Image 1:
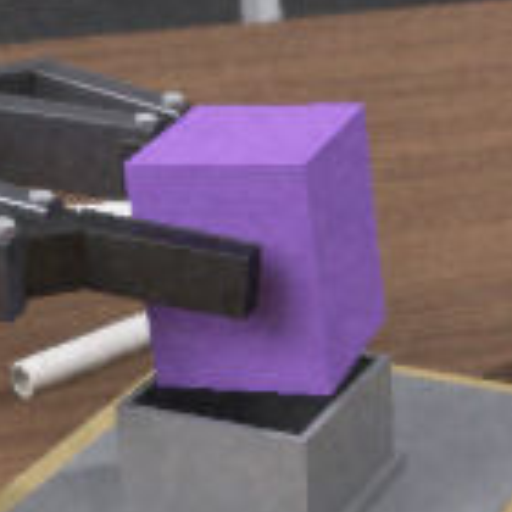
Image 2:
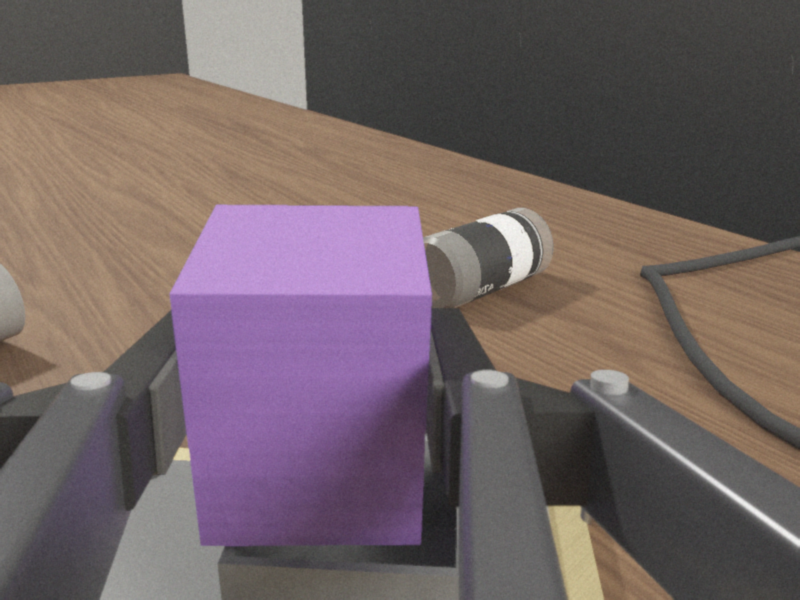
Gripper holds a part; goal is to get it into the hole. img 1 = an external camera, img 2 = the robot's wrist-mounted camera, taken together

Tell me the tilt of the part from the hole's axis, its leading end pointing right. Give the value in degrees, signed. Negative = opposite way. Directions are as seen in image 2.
-1
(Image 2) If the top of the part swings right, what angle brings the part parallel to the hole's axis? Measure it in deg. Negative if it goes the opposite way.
-1
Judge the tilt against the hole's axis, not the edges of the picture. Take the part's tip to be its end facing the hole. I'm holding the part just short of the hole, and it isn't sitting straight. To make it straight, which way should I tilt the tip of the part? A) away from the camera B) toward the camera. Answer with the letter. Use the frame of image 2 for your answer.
B
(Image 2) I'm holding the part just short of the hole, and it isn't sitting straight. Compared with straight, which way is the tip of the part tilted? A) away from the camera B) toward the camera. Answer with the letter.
A
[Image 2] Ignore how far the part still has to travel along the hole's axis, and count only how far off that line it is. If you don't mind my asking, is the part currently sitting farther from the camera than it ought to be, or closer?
farther
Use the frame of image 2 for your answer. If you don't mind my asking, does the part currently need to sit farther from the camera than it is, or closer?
closer
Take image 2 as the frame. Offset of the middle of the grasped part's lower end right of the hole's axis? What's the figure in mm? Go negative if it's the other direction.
-7.2
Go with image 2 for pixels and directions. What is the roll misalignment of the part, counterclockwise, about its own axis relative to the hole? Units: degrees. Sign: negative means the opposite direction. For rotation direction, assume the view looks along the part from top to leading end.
+6
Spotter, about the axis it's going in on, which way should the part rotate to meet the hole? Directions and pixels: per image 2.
Clockwise
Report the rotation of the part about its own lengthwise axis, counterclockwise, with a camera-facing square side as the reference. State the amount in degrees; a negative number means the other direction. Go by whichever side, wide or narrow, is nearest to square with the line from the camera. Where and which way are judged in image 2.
-5
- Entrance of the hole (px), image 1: (255, 380)
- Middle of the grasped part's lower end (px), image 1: (274, 351)
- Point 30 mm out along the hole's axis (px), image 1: (248, 238)
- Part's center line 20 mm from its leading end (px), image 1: (262, 258)
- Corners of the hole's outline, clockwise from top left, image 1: (128, 403), (217, 331), (378, 357), (299, 435)
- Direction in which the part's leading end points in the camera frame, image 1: [0.13, 0.93, 0.33]
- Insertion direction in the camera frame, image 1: [0.05, 0.94, 0.34]
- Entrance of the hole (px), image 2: (357, 493)
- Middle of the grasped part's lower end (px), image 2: (317, 474)
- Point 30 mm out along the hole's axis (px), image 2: (353, 346)
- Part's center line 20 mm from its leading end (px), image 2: (314, 382)
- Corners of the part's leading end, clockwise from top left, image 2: (234, 418), (410, 417), (420, 544), (200, 546)
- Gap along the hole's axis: 3.2 mm
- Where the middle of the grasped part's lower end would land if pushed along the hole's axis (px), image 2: (318, 489)
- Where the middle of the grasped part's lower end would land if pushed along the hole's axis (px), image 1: (275, 365)
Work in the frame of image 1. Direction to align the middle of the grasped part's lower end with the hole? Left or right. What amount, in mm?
4.0 mm left
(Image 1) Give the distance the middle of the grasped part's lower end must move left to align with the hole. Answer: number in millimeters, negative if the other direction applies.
+4.0
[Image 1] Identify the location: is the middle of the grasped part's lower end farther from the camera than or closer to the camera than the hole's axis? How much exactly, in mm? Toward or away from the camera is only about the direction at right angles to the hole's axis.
6.2 mm farther
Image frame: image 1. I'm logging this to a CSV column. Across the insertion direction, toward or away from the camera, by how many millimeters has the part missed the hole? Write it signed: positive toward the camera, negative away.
-6.2
